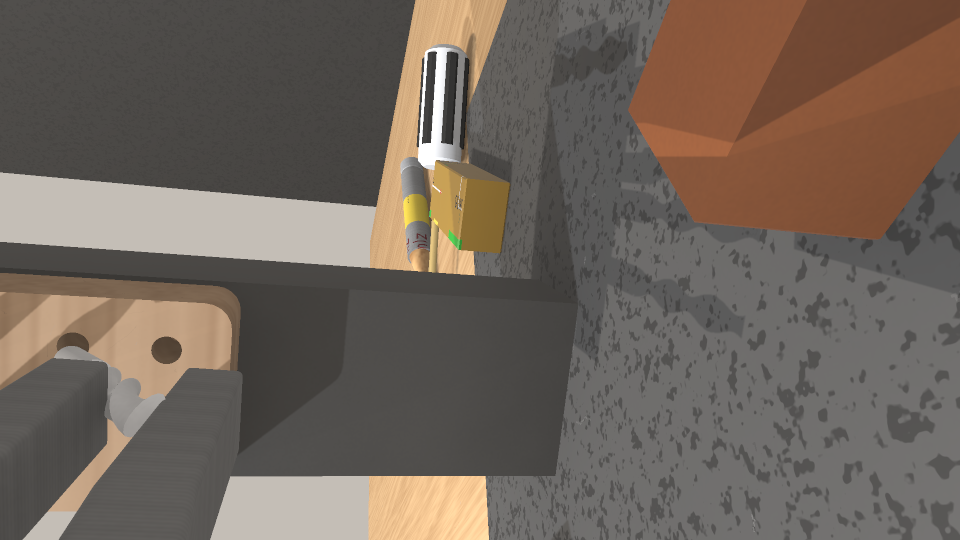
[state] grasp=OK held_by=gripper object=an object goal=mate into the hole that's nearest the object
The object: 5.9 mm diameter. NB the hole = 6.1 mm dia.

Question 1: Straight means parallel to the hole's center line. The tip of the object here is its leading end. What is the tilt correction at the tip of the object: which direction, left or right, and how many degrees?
Right, 23°
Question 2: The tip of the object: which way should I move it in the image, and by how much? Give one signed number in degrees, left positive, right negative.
-23°
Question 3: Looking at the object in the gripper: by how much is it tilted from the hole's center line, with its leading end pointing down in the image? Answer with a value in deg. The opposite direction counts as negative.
9
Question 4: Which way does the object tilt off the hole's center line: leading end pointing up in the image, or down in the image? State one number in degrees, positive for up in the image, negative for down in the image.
-9
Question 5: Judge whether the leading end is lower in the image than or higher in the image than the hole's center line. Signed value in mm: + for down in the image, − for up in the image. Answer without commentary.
0.3
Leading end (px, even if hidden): [70, 360]
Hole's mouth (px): [73, 346]
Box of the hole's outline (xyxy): [56, 332, 89, 360]
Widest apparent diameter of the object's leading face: 28 px
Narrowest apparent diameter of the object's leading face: 24 px
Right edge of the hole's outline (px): [89, 345]
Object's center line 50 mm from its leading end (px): [113, 392]
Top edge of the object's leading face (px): [68, 348]
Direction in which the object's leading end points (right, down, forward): [-0.59, 0.02, 0.81]
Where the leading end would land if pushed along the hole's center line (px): [85, 347]
